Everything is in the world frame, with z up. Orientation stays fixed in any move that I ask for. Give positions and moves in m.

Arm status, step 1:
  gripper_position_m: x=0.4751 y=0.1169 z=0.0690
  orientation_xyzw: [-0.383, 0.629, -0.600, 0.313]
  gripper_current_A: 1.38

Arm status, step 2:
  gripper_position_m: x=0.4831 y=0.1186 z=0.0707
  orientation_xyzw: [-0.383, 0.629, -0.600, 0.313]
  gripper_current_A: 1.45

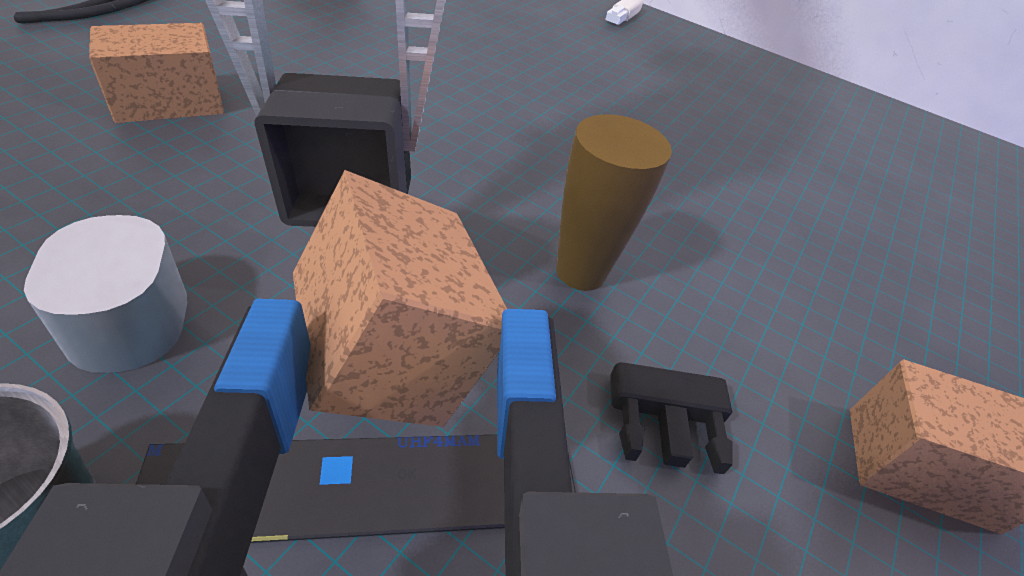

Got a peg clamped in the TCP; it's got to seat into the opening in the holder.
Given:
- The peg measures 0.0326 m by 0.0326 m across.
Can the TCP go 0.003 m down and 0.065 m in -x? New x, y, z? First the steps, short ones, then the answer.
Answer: Now at x=0.4831 y=0.1186 z=0.0707
Move by x=-0.0650 y=0.0000 z=-0.0030
x: 0.4831 - 0.0650 = 0.4181
y: 0.1186 + 0.0000 = 0.1186
z: 0.0707 - 0.0030 = 0.0677
Answer: x=0.4181 y=0.1186 z=0.0677
